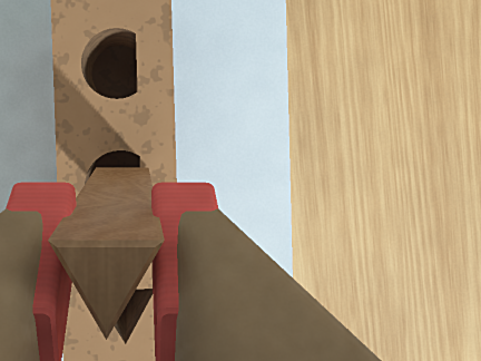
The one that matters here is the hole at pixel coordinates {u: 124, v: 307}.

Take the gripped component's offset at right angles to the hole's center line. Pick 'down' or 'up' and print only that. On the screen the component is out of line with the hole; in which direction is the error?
up
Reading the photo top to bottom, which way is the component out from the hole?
Toward the top
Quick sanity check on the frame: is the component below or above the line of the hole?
Above
